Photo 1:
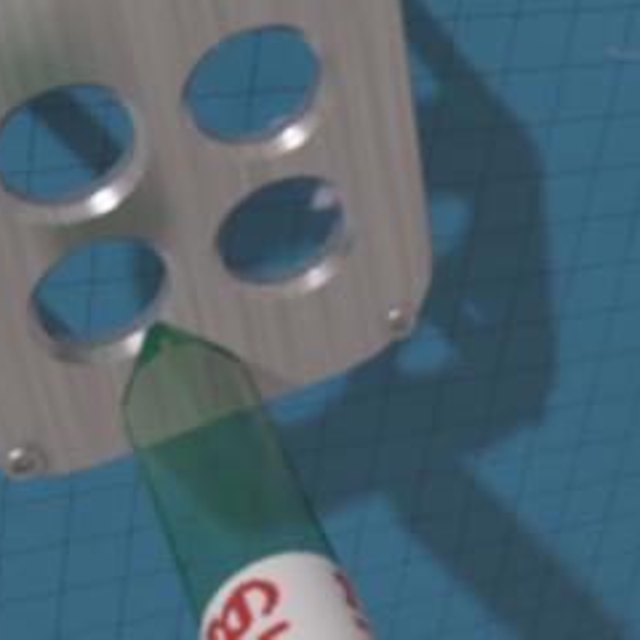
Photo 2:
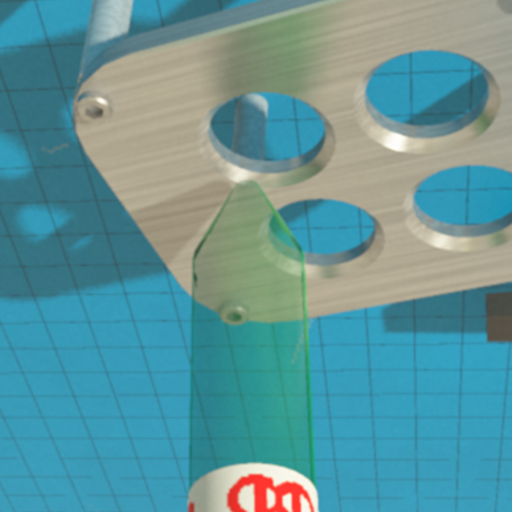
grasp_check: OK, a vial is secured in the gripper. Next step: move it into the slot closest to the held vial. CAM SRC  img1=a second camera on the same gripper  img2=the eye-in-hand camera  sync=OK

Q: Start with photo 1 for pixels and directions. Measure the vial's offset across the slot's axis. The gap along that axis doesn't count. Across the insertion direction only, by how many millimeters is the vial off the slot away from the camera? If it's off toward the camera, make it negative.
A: +4.4 mm
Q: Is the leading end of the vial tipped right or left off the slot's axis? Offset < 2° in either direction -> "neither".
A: neither
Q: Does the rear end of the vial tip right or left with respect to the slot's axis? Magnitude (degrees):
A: Left, 1°
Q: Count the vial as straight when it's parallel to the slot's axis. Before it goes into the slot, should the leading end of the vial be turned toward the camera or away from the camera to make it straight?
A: toward
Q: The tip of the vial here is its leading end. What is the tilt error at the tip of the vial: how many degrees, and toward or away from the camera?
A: 5° away from the camera
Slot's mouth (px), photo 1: x=107, y=302
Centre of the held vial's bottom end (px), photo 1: x=159, y=333
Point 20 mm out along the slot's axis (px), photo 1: x=159, y=425
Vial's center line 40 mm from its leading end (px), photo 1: x=262, y=581
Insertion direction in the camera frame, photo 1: [-0.46, -0.49, 0.75]
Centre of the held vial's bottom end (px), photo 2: x=247, y=189
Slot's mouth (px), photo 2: x=266, y=142
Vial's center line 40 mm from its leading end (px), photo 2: x=251, y=462
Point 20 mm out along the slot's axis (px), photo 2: x=256, y=273
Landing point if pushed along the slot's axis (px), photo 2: x=248, y=170
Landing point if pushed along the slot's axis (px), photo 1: x=151, y=316
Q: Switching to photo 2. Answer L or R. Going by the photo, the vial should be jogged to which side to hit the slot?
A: R
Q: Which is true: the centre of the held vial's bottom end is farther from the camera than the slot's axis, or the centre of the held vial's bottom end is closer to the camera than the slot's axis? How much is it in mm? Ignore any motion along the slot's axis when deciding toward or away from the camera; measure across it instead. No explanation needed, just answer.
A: Farther, 5.4 mm
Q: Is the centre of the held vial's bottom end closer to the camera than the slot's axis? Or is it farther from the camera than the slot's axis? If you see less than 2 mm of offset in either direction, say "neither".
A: Farther
